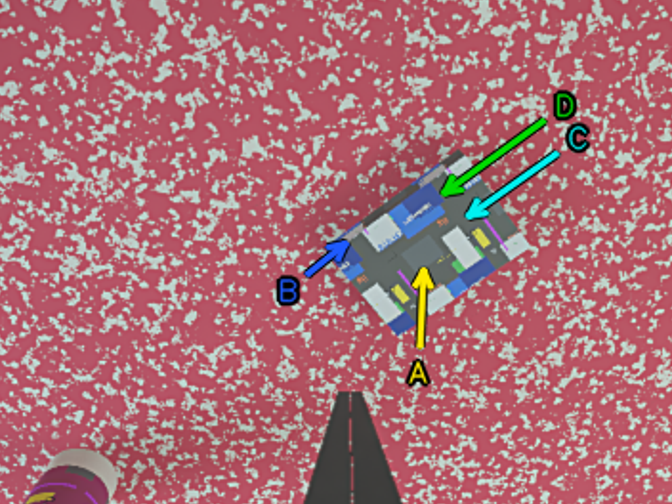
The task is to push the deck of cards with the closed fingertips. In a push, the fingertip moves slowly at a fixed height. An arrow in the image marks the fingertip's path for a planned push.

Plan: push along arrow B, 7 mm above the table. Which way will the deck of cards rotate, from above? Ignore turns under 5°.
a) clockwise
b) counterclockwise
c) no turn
a
